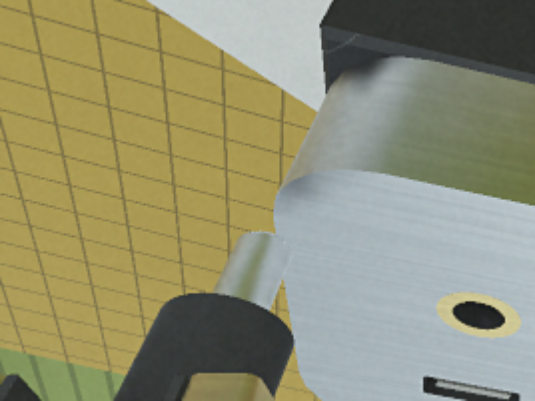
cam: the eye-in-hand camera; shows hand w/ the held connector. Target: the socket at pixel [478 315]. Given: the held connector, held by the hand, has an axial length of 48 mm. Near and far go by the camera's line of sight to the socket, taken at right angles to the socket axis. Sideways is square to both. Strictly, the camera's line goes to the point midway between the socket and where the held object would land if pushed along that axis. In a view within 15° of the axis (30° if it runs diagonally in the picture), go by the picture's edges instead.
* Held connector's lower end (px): (267, 242)
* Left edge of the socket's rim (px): (453, 307)
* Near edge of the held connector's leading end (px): (270, 232)
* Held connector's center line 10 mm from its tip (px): (231, 322)
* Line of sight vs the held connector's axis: 55°
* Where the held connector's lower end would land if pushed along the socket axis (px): (280, 215)
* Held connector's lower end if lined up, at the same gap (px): (470, 342)
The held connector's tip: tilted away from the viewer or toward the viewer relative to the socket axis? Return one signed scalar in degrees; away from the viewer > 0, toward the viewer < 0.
5
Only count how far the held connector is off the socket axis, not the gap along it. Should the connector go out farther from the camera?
Yes
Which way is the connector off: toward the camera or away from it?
Toward the camera, 8.1 mm.
